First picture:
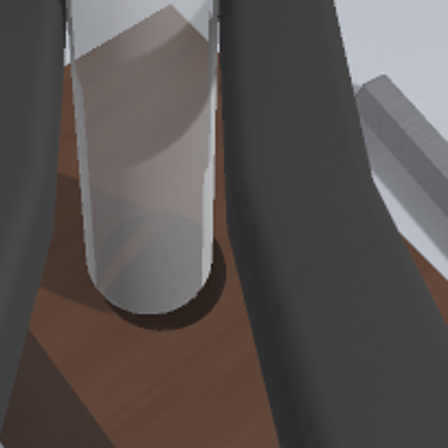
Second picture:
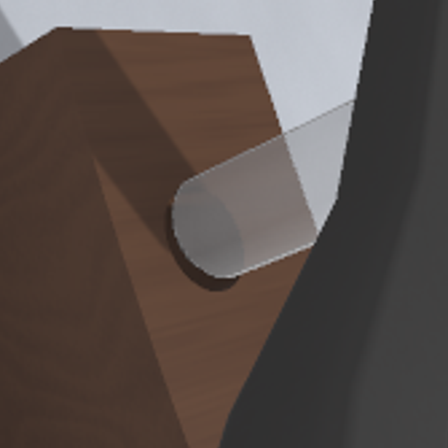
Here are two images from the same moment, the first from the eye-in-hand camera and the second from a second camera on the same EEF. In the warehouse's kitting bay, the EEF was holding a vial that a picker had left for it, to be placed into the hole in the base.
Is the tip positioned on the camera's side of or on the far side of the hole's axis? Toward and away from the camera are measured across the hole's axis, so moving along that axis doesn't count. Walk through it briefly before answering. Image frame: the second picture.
The second picture: tip at (208, 229), hole at (205, 238)
The first picture: tip at (149, 259), hole at (161, 269)
Let g be the gap along the axis, d the offset away from the second picture's camera, and s the offset downward in the second picture
s ≈ -1.0 mm
In the second picture it looks 0.8 mm out along the axis: 0.76 g + 0.65 d = 0.8
In the first picture it looks -1.4 mm across the axis (right is positive): 0.67 d + 0.74 s = -1.4
Solving: g = 1.9 mm, d = -1.0 mm
Answer: Camera's side
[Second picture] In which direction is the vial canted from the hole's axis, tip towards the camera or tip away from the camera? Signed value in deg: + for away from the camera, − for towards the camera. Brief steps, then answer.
If it were straight, the vial would be seen about 50° from end-on
It's seen about 48° from end-on
Its tail end leans 50 - 48 = 2° towards the camera, so its tip points away from the camera
Answer: 2
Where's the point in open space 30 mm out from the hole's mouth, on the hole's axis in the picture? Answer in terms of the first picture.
(166, 99)
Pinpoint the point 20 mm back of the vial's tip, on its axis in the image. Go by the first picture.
(146, 153)
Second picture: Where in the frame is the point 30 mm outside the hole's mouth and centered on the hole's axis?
(383, 160)
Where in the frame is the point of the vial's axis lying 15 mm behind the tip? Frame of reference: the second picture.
(291, 192)
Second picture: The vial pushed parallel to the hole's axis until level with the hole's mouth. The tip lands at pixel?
(198, 233)
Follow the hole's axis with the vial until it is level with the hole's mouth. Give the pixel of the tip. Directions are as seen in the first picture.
(149, 269)
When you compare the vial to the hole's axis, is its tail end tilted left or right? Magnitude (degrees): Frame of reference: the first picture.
1° left
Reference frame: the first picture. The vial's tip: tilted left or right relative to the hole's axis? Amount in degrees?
1° right
